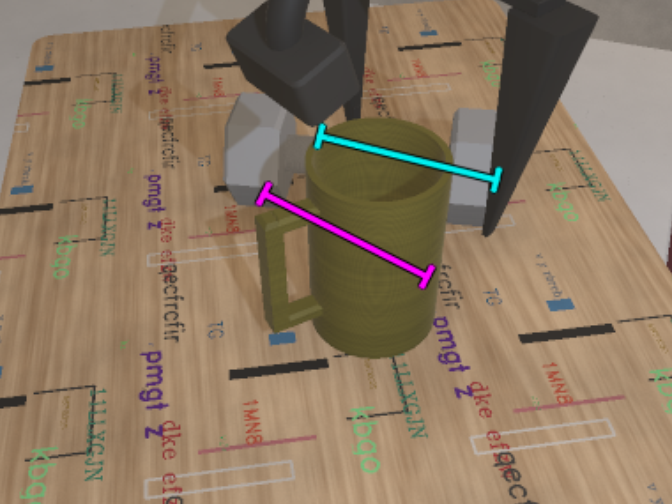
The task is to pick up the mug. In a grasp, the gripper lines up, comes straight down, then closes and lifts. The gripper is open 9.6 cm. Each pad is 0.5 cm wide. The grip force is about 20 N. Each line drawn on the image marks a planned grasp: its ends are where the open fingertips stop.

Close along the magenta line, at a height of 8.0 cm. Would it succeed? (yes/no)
yes
